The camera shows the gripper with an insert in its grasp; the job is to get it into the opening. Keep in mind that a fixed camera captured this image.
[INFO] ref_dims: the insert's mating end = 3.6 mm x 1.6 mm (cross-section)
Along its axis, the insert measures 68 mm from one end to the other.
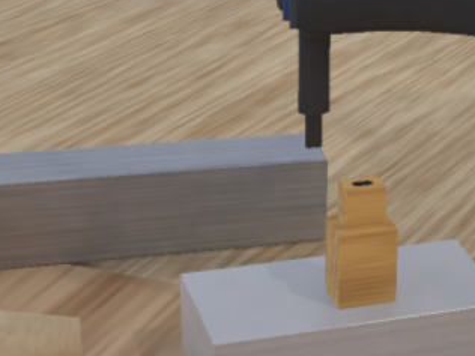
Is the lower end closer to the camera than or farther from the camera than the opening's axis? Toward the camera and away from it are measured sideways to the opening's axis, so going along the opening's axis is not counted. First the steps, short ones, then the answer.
Lower end at [313, 146], opening at [362, 183]
Gap along the axis ≈ 3.0 mm
Pushed straight in, it lands at [313, 160]
Its miss has a component of 22.8 px farther from the camera
Scale that way ≈ 1.92 px/mm
Offset = 22.8 / 1.92 = 11.9 mm
Final answer: Farther

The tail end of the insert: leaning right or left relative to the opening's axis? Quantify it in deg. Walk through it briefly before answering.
Lower end at [313, 146]
20 mm back along its center line: [314, 55]
If it were straight, that would be at [314, 55]
The difference has a component of 0.1 px right
At about 5.02 px/mm, that's 0.1 / 5.02 = 0.0 mm
Its tail end leans asin(0.0 / 20) = 0° that way
Final answer: 0 deg
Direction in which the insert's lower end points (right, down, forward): [-0.08, 0.92, 0.37]
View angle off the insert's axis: 67 deg
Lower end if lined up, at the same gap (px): [362, 169]
